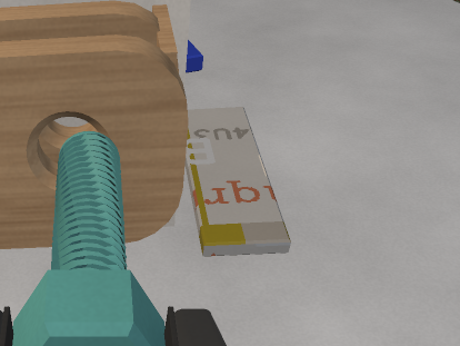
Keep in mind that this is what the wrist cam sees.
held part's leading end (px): [88, 159]
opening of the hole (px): [69, 154]
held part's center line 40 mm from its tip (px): [88, 305]
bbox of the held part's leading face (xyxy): [58, 130, 118, 186]
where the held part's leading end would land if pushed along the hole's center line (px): [88, 148]
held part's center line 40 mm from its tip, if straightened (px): [88, 305]

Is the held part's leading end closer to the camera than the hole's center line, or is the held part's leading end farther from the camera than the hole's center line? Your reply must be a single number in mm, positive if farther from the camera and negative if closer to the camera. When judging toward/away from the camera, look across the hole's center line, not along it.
-1

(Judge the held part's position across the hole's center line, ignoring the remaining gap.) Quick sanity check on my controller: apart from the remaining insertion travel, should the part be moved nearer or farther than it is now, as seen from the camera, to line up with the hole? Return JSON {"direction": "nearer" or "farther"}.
{"direction": "farther"}
